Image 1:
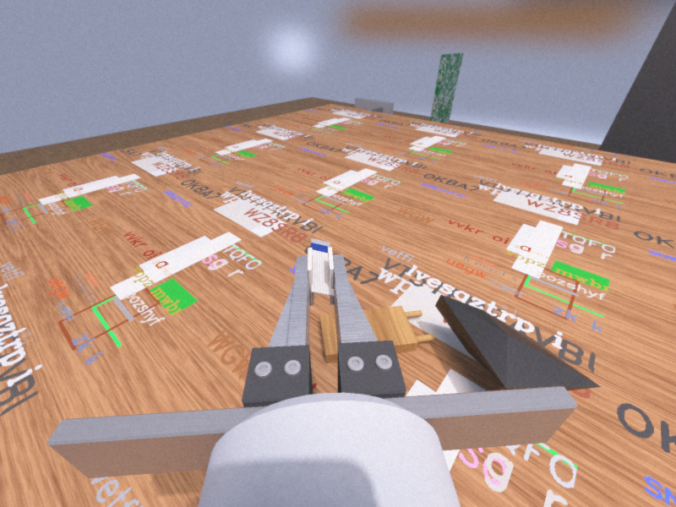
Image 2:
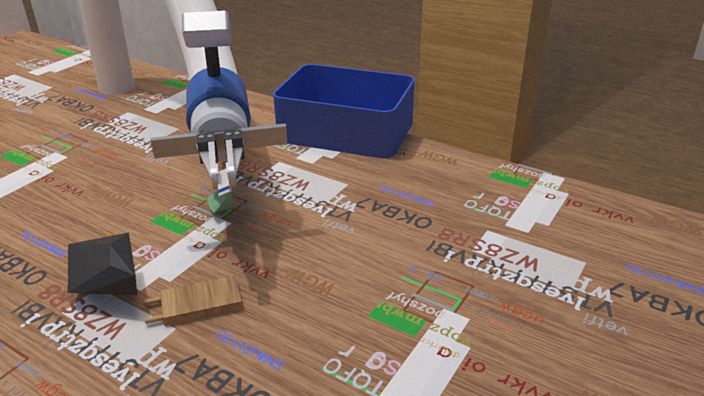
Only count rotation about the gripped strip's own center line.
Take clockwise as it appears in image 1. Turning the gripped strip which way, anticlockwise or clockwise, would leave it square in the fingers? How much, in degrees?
18° anticlockwise
